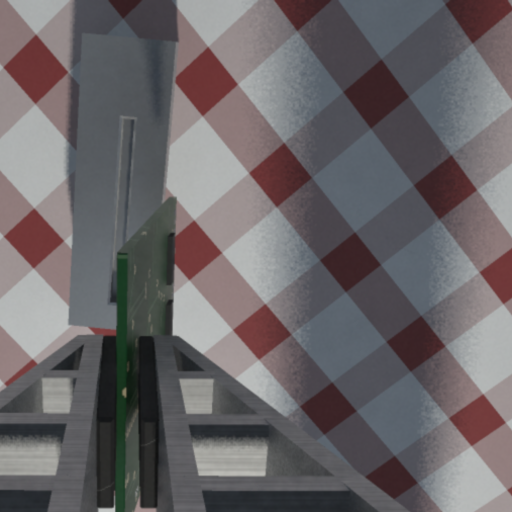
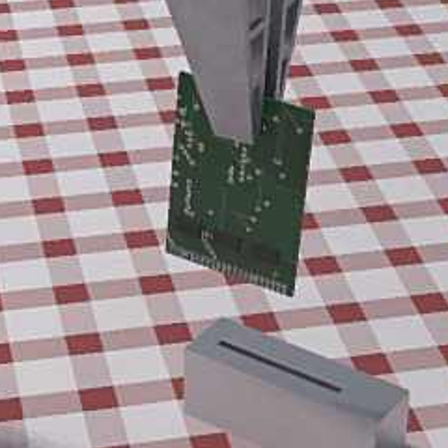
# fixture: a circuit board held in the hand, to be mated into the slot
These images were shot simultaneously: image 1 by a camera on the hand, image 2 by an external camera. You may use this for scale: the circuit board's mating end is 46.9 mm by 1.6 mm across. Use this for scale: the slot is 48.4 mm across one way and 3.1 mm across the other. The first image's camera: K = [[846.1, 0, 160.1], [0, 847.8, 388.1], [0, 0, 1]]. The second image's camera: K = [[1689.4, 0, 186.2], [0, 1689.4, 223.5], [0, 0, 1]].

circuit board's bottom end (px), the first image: [169, 303]
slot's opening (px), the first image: [121, 215]
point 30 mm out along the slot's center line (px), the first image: [110, 238]
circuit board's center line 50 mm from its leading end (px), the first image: [135, 375]
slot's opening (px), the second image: [278, 364]
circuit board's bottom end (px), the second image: [228, 274]
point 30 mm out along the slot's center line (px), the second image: [281, 291]
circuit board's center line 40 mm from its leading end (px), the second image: [239, 163]
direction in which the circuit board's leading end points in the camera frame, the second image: [-0.07, 0.88, 0.48]
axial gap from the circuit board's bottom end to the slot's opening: 40.8 mm
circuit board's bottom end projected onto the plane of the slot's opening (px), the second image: [226, 375]
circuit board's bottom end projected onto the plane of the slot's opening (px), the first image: [174, 261]
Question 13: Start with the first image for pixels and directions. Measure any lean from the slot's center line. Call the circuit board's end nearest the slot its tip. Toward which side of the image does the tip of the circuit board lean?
Right
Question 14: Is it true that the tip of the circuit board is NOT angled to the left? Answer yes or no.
yes
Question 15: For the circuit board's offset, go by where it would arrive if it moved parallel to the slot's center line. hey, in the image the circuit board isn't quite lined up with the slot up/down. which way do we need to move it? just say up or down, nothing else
up
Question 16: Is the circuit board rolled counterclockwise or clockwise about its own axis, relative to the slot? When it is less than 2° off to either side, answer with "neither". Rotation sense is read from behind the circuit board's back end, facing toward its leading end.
counterclockwise
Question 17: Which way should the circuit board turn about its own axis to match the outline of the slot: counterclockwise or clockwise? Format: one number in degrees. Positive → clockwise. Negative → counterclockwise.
4
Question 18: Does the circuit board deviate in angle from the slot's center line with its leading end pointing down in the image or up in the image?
down
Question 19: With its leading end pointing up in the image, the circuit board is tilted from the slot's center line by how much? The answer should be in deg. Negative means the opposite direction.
-2
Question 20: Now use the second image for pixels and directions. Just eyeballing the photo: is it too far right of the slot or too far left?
It's too far left.
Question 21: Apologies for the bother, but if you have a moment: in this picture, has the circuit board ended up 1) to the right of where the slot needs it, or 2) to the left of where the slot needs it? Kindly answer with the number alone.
2
